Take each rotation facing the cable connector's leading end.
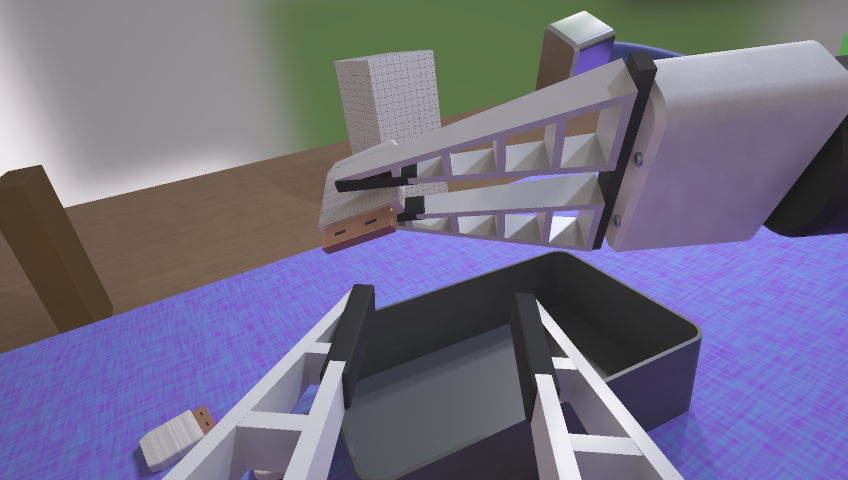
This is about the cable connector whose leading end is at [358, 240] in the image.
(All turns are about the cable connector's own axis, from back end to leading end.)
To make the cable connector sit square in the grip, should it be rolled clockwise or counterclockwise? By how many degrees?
Clockwise, 20°
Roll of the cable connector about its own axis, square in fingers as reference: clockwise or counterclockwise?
Counterclockwise
